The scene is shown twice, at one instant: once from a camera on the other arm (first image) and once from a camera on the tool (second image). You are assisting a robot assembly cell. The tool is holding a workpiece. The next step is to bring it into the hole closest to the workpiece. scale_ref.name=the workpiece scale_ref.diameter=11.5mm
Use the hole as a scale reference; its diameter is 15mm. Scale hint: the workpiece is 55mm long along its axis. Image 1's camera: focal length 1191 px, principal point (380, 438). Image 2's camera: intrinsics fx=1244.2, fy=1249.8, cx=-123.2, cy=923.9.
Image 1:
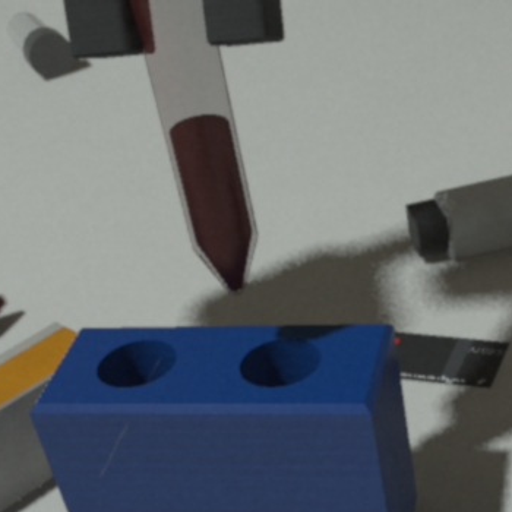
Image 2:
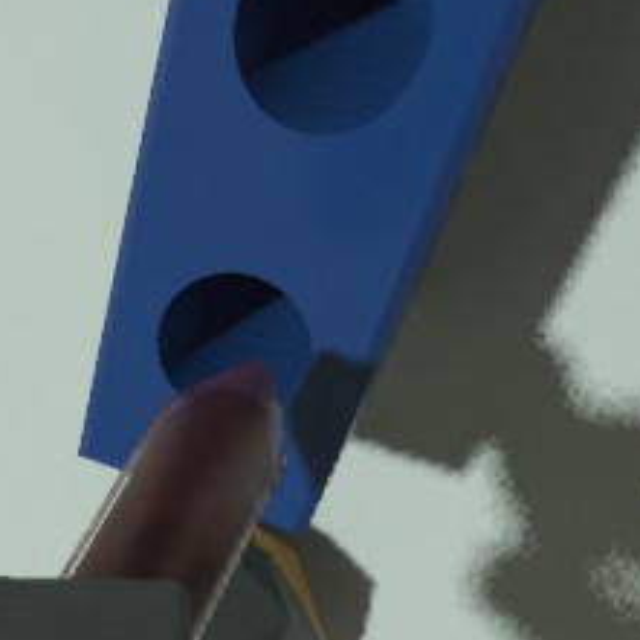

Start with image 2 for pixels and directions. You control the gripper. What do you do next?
Move the workpiece 3.1 mm to the left and 7.4 mm further from the camera. Then push it straight in.
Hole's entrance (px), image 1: (280, 362)
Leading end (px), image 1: (236, 291)
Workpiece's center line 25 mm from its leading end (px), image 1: (207, 161)
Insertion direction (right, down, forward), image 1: [0.12, 0.77, 0.63]
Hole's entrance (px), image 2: (232, 350)
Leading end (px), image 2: (256, 376)
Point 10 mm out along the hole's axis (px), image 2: (197, 411)
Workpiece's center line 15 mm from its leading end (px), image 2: (196, 484)
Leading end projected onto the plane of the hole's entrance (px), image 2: (299, 298)
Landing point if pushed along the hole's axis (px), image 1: (249, 348)
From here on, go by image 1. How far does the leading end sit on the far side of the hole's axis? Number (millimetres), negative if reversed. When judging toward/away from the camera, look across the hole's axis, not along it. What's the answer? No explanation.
6.5
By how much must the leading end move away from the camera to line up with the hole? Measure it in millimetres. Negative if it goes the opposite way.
-6.5
